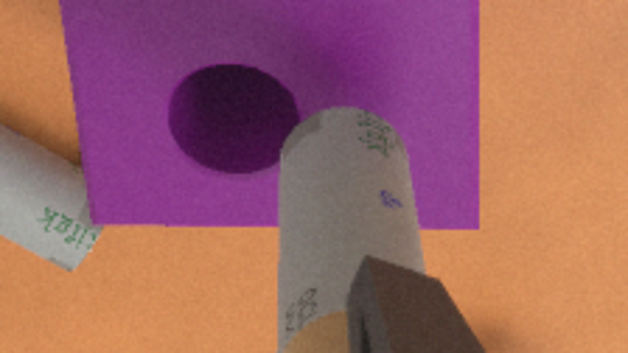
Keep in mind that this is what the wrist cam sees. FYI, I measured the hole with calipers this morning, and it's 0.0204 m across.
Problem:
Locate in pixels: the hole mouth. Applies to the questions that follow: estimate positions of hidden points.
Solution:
[233, 122]
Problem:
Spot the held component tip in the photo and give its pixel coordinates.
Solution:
[343, 163]
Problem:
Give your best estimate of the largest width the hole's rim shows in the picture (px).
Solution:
133 px
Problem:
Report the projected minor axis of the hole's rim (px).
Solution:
108 px
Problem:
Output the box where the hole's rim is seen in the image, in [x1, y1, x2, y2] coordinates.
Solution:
[166, 67, 299, 176]
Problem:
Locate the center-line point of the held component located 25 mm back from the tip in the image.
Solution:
[350, 261]
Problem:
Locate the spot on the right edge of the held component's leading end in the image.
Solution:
[407, 170]
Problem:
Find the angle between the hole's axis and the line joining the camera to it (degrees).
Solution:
36 degrees
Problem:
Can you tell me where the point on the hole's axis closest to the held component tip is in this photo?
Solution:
[223, 172]
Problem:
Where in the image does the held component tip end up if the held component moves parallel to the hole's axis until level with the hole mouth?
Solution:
[347, 114]
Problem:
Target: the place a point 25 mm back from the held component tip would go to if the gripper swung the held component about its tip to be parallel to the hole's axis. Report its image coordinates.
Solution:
[334, 284]
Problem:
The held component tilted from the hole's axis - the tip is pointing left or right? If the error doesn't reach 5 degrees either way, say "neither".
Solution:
neither
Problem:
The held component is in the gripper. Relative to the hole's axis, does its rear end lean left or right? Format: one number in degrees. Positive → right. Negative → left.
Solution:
4
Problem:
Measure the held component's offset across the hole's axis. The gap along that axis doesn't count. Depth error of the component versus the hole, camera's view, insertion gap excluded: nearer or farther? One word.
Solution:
nearer
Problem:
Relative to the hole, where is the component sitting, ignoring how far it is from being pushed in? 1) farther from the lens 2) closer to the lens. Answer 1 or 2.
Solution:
2
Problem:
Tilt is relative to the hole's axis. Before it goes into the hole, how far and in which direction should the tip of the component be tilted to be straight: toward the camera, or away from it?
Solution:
9° toward the camera
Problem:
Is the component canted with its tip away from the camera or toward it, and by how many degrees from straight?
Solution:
Tip away from the camera, 9°
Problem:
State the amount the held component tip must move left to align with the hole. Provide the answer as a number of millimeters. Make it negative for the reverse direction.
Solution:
17.0
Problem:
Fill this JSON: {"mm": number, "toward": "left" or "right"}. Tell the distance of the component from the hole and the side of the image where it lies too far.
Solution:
{"mm": 17.0, "toward": "right"}
